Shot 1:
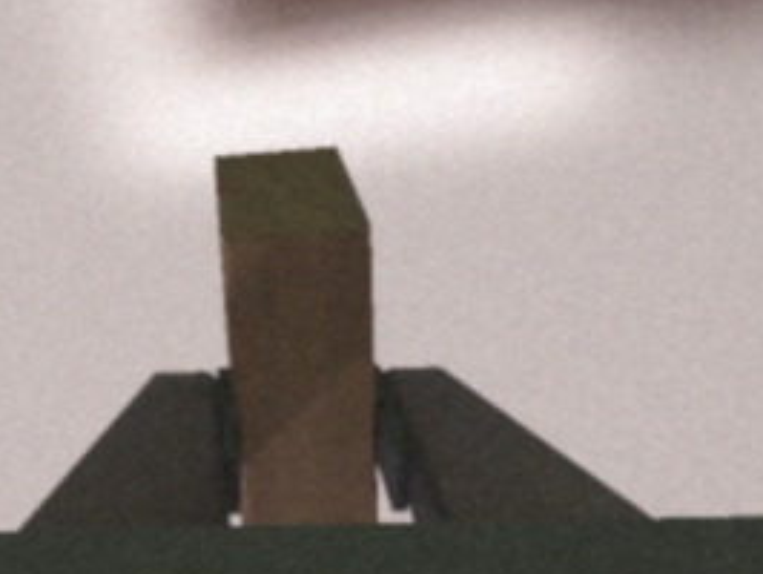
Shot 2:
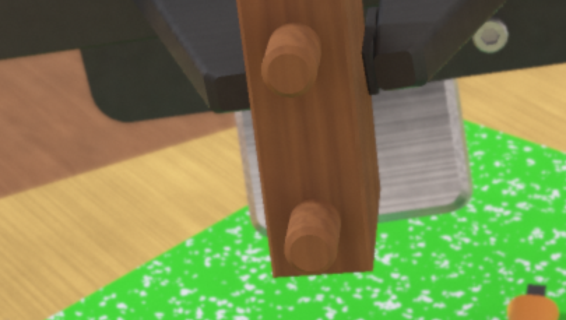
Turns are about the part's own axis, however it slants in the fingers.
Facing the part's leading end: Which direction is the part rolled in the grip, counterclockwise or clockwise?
clockwise
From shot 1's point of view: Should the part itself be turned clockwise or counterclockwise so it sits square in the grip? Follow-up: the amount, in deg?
clockwise, 4 deg
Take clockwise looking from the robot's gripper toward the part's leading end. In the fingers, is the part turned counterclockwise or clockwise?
counterclockwise
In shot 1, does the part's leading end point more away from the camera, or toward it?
away
